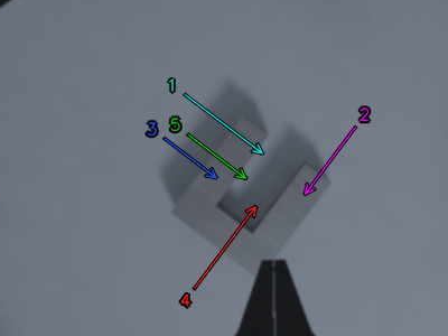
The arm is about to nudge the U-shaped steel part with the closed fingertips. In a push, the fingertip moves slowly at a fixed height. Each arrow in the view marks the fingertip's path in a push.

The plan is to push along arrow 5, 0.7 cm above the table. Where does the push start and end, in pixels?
From [187, 134] to [245, 178]

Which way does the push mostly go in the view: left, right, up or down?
right

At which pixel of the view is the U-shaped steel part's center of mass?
[247, 200]

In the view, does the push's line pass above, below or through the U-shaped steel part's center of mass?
Above it

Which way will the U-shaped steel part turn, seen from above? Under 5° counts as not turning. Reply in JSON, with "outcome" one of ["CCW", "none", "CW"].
{"outcome": "CW"}
